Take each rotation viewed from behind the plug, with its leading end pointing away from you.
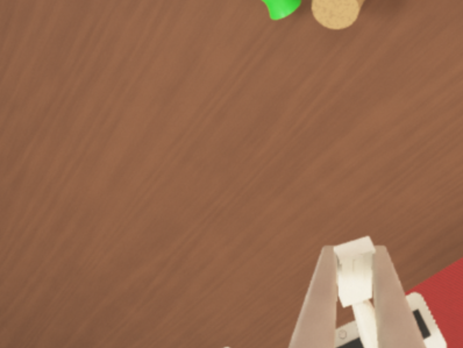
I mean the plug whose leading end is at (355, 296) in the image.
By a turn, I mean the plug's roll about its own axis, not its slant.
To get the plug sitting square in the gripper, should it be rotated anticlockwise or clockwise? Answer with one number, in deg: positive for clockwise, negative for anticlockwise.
20.2
